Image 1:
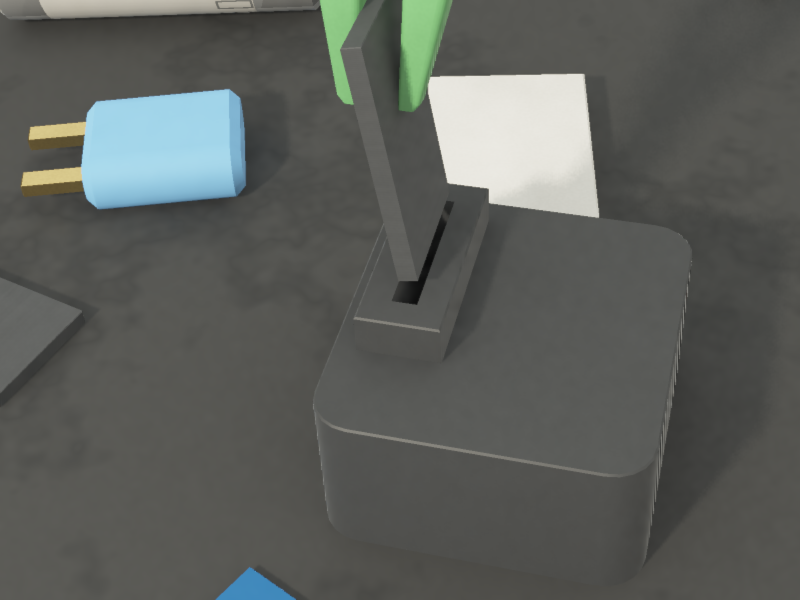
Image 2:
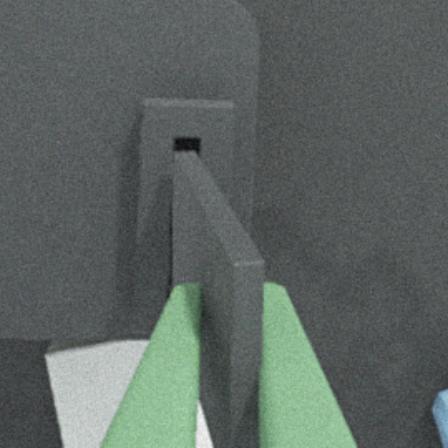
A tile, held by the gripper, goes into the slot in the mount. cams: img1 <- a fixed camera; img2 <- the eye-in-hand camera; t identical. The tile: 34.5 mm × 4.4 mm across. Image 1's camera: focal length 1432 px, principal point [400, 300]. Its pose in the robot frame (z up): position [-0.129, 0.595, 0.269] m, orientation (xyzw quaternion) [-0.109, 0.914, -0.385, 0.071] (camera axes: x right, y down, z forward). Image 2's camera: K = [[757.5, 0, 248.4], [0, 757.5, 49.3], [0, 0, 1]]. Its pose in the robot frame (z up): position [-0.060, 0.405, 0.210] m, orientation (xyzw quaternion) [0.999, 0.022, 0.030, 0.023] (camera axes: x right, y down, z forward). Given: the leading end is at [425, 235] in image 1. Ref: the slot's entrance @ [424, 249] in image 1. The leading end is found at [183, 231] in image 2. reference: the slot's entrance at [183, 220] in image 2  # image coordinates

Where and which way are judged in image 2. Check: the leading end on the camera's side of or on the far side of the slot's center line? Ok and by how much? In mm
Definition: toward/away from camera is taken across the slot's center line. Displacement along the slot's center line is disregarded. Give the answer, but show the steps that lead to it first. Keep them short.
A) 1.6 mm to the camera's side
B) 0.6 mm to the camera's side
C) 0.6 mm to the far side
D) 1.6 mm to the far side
Image 2: leading end at [183, 231], slot at [183, 220]
Image 1: leading end at [425, 235], slot at [424, 249]
Let g be the gap along the axis, d the offset away from image 2's camera, and s the offset to the right in image 2
s ≈ 0.1 mm
In image 2 it looks 2.3 mm out along the axis: 0.27 g + 0.96 d = 2.3
In image 1 it looks 3.2 mm out along the axis: 0.74 g + 0.63 d + 0.22 s = 3.2
Solving: g = 3.0 mm, d = 1.6 mm
=> D
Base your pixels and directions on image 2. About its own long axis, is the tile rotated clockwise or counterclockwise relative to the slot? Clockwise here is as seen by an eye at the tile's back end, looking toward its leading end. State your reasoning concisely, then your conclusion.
Across its leading end, its midline runs from [172, 232] to [193, 230]
Matched to the slot, that would run from [172, 231] to [193, 231]
So it's rolled about 2° counterclockwise
=> Counterclockwise
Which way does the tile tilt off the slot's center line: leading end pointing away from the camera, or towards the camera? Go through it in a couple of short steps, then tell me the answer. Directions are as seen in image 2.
Leading end at [183, 231]
50 mm back along its center line: [233, 353]
If it were straight, that would be at [173, 330]
The difference has a component of 21.2 px away from the camera
At about 6.76 px/mm, that's 21.2 / 6.76 = 3.1 mm
Its back end leans asin(3.1 / 50) = 4° that way, so its leading end points towards the camera
=> Towards
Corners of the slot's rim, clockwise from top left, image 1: [430, 198], [454, 201], [417, 305], [391, 301]
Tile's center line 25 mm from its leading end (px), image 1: [403, 142]
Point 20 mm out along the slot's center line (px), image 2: [180, 249]
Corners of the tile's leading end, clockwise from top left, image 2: [173, 151], [194, 150], [192, 308], [171, 310]
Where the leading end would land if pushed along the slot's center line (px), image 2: [183, 227]
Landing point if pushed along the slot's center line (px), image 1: [425, 245]
